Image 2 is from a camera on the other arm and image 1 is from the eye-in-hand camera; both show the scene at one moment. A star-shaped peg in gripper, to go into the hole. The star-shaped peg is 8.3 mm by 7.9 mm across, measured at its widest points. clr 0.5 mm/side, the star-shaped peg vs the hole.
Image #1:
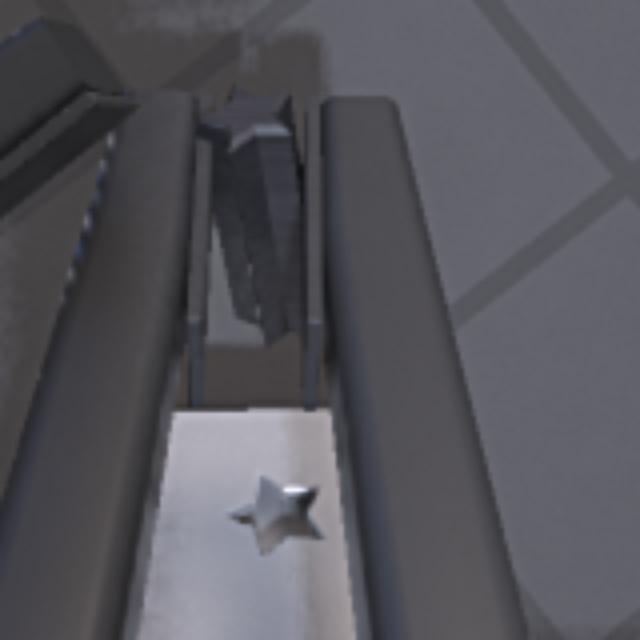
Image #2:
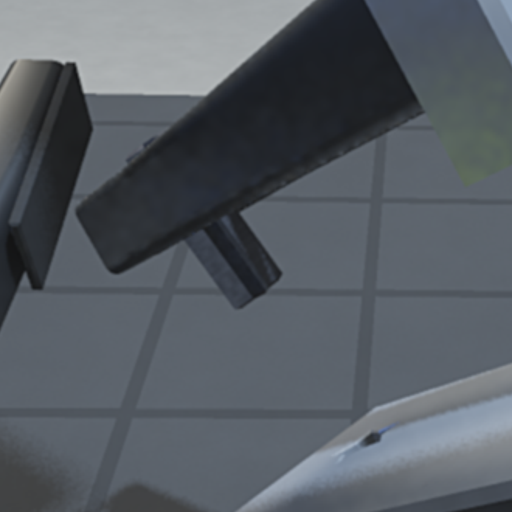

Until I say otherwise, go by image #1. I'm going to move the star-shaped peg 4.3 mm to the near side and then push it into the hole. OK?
Not yet. Swing the star-shaped peg's rear end 8 degrees right, pivoting on its leading end. Roll it 2 degrees counterclockwise, as seen from its rear end. Then make that move, and push it straight in.
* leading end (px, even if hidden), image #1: (282,318)
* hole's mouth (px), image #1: (278,513)
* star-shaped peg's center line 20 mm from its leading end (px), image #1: (254,156)
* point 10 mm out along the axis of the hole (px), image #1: (281,450)
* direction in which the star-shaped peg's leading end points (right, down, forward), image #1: [0.12, 0.66, 0.74]
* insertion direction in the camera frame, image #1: [-0.03, 0.67, 0.74]
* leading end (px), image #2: (258,294)
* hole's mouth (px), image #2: (363,442)
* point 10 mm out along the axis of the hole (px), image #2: (327,377)
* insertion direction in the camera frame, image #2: [0.47, 0.88, 0.10]
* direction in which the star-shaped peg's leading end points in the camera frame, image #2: [0.55, 0.81, 0.21]
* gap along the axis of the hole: 24.0 mm
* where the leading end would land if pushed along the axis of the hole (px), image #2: (344,448)
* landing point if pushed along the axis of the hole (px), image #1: (276,479)
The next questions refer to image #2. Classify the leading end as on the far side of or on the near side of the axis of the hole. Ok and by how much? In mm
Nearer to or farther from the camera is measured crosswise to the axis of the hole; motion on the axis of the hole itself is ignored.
far side, 3.4 mm
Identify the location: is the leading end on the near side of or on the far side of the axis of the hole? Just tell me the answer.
far side
